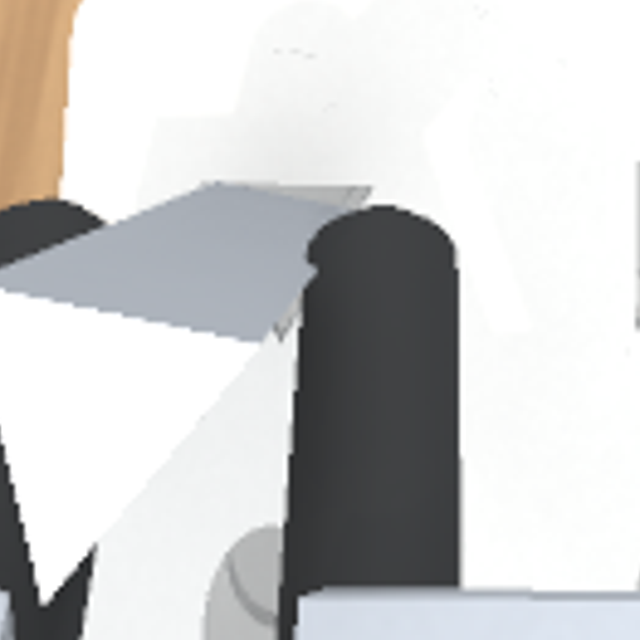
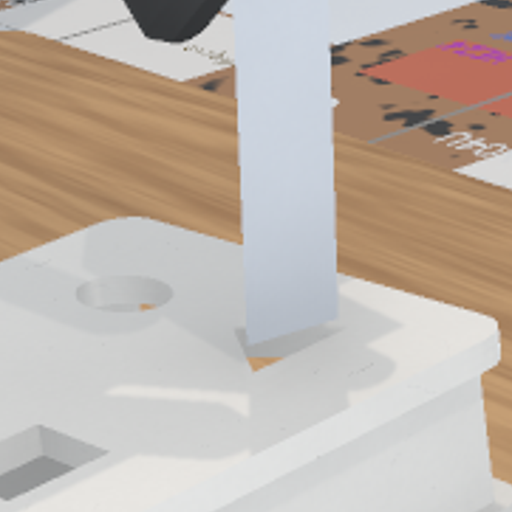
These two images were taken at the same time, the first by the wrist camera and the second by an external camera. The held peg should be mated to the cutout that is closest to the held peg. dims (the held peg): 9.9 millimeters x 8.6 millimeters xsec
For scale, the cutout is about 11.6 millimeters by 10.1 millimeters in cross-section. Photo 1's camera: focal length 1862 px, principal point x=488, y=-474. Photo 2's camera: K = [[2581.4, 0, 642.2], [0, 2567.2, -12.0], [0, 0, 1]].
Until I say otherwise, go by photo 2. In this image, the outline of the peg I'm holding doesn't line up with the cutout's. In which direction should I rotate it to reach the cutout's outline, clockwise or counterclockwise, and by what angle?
Counterclockwise, 10°.
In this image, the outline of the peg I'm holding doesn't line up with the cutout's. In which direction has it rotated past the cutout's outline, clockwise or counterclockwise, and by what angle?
Clockwise, 10°.
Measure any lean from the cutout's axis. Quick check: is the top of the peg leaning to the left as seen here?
No.
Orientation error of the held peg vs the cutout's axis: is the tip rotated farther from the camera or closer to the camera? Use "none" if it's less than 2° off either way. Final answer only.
farther
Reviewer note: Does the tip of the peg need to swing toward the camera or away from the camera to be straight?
The tip needs to swing 3° toward the camera.
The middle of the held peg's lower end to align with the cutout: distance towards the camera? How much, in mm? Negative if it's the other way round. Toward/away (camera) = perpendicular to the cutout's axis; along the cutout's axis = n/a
0
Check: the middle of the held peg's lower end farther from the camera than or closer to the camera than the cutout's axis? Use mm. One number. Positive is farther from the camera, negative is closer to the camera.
0
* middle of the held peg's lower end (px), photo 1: x=280, y=241
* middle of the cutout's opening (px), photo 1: x=285, y=237
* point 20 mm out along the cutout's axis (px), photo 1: x=266, y=299
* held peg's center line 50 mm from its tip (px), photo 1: x=162, y=344
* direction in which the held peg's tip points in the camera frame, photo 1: [-0.01, 0.29, 0.96]
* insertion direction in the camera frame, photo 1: [-0.05, 0.20, 0.98]
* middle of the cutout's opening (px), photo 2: x=277, y=342
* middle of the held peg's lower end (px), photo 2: x=277, y=321
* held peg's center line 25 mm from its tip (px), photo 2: x=268, y=74
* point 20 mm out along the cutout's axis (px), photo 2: x=250, y=145
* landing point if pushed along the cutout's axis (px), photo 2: x=280, y=342
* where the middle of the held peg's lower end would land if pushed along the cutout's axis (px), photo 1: x=281, y=235
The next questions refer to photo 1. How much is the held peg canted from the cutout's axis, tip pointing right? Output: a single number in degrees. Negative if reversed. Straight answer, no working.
2
